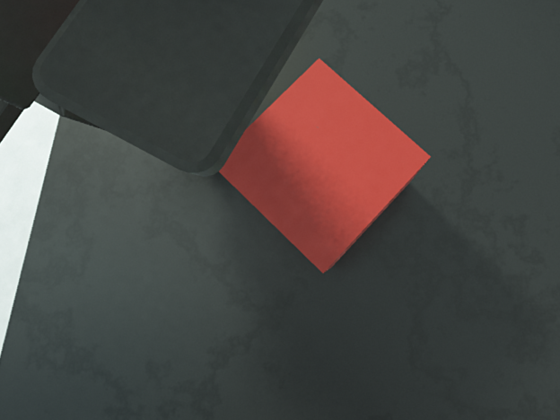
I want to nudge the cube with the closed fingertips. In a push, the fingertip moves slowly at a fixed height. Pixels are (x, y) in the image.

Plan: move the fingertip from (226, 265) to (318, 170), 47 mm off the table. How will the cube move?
It slides along with almost no turn.
